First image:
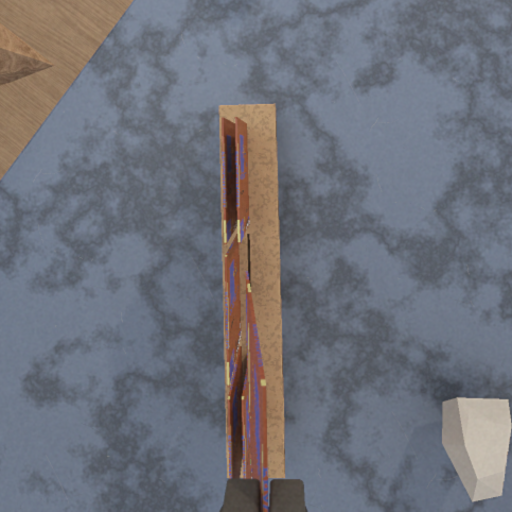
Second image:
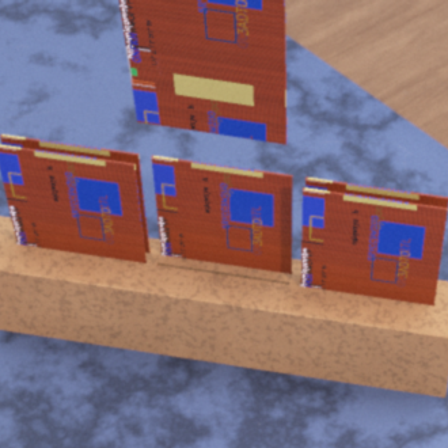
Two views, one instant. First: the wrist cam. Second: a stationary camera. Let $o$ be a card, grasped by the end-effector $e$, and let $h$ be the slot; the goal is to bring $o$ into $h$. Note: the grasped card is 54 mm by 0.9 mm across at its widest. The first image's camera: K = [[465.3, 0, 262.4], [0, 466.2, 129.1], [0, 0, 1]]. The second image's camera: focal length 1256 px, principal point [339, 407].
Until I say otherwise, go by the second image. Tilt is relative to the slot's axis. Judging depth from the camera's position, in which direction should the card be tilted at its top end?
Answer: Away from the camera's position
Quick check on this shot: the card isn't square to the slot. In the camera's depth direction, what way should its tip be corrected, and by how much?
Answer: Toward the camera, 7°
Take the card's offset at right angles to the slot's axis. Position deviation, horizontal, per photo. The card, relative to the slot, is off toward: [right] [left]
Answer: Left
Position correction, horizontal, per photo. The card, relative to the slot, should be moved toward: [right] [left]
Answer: Right
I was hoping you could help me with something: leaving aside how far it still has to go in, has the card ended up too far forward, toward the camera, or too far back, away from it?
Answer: forward
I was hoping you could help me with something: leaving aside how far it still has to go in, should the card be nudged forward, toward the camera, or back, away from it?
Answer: back
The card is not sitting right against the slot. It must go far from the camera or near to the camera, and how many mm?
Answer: Far from the camera, by 5 mm.
